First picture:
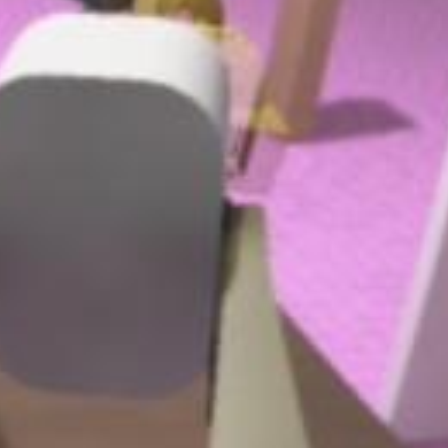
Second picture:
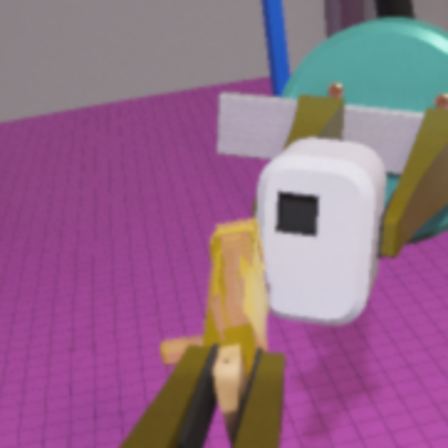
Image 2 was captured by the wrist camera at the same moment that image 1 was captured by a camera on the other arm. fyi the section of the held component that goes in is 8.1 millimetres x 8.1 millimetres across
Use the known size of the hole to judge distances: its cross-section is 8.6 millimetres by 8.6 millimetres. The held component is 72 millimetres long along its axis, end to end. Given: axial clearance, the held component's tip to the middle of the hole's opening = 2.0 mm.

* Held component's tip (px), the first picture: (246, 161)
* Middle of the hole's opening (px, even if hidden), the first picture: (147, 111)
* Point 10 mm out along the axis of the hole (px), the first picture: (156, 77)
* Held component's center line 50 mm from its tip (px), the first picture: (165, 19)
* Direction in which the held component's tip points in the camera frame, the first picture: [0.26, 0.28, -0.92]
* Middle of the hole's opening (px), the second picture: (297, 214)
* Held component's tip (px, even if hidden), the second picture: (240, 239)
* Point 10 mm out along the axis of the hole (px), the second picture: (285, 228)
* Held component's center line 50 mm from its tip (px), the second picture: (236, 353)
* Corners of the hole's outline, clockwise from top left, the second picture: (277, 190), (320, 195), (317, 237), (274, 232)
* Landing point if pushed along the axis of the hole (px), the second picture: (243, 236)
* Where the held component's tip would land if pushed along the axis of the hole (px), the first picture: (246, 169)
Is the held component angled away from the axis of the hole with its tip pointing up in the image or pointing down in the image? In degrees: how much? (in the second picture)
Up, 2°
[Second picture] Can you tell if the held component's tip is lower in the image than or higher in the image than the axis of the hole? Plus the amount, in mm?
Lower, 5 mm
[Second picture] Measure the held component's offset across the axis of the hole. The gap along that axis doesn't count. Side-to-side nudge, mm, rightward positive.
11 mm
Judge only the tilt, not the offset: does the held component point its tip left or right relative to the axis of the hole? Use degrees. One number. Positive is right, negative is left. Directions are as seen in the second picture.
-15
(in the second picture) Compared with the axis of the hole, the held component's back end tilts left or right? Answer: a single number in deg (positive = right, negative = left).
15
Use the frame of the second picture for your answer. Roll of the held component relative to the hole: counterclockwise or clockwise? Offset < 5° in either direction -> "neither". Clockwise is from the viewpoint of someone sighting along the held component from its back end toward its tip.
Counterclockwise
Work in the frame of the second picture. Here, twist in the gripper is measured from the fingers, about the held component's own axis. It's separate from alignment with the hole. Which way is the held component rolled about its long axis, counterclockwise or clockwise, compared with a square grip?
Counterclockwise
